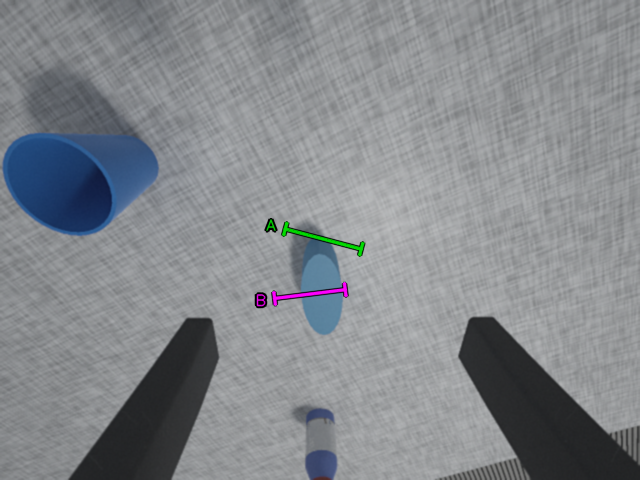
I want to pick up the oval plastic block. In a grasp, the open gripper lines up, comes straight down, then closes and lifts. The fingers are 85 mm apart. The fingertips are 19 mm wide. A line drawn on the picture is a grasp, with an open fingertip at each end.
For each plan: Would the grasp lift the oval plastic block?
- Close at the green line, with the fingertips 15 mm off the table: No.
